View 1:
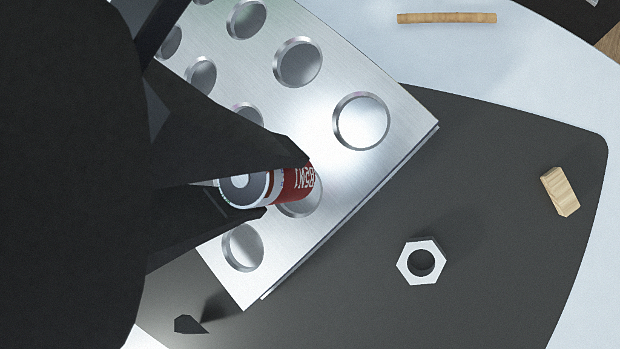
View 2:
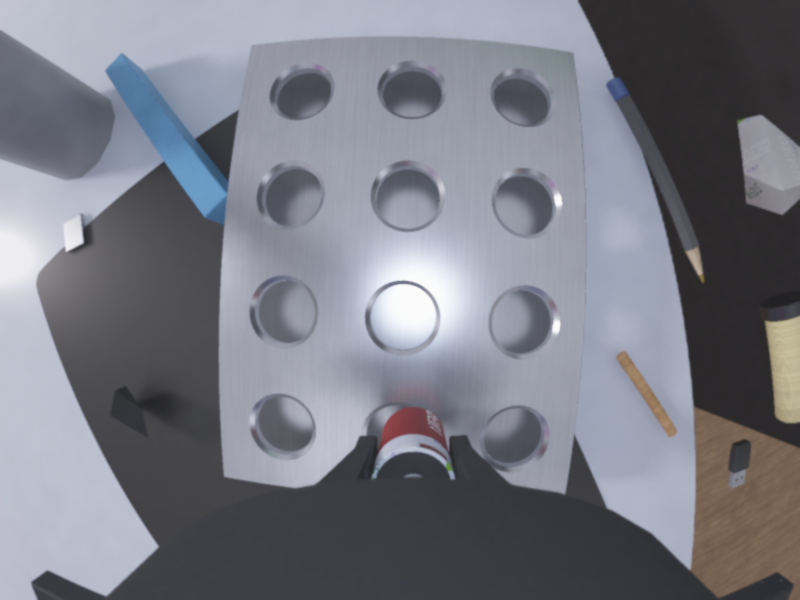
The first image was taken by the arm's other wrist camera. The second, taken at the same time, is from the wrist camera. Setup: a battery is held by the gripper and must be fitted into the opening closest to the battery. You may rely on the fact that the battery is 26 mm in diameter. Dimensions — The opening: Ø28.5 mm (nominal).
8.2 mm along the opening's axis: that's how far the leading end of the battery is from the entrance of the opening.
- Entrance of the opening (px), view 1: (295, 189)
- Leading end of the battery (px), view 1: (293, 177)
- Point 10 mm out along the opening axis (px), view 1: (288, 190)
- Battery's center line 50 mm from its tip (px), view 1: (241, 177)
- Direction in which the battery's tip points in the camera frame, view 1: [0.38, 0.00, 0.93]
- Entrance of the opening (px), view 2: (397, 437)
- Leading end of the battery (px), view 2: (413, 436)
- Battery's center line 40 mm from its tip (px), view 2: (413, 473)
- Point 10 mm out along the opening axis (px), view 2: (396, 444)
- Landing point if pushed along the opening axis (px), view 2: (413, 430)
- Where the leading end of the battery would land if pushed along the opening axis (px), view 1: (299, 176)
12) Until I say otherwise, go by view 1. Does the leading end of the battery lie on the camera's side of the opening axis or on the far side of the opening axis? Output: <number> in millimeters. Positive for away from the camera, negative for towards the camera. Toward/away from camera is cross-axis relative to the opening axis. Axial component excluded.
-2.8
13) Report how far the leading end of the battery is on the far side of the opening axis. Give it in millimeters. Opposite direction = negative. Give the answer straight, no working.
-2.8
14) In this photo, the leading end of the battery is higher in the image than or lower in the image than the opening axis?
Higher
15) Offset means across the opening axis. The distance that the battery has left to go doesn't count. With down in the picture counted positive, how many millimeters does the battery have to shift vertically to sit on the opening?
7.2 mm
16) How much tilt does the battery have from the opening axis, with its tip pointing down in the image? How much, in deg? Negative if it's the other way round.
0
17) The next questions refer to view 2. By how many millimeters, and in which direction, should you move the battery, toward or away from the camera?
3.9 mm away from the camera
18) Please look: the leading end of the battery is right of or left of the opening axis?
Right
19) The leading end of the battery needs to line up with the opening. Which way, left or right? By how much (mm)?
Left, 6.7 mm
